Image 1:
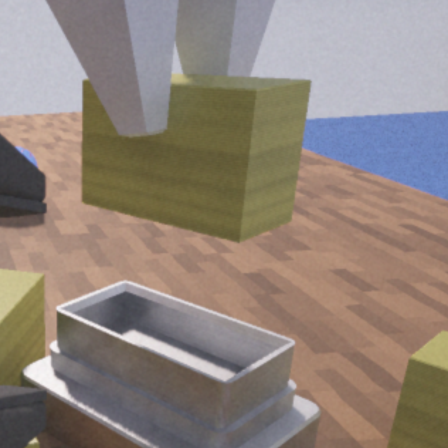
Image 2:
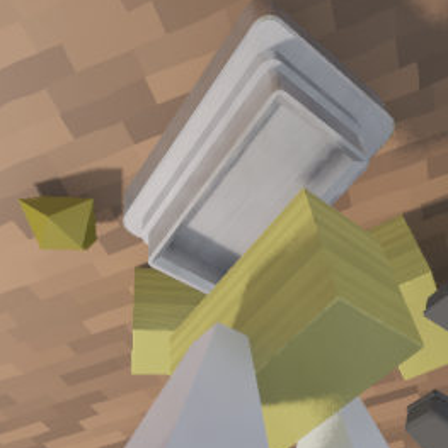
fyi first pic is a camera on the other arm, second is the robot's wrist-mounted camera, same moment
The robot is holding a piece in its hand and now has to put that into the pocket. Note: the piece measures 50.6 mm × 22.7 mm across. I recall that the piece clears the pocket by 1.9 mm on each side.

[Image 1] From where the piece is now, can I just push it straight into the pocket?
Yes. It's lined up and straight, so slide it straight in.

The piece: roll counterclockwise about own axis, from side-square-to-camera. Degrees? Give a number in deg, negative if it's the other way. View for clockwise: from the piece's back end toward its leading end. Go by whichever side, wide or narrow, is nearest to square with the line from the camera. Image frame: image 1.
-35.9
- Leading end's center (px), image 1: (179, 212)
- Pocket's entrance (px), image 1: (167, 323)
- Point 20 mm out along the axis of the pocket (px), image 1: (172, 258)
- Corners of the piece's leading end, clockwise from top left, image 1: (81, 203), (133, 188), (291, 222), (239, 243)
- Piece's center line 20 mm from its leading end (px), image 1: (184, 136)
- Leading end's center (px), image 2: (267, 290)
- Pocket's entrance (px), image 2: (252, 215)
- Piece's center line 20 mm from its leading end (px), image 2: (278, 351)
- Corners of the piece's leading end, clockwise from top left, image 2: (303, 186), (377, 238), (240, 367), (169, 336)
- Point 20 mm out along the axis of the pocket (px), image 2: (261, 259)
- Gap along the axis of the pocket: 33.0 mm
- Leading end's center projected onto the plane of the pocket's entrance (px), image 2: (251, 212)
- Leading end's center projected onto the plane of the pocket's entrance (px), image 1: (170, 323)
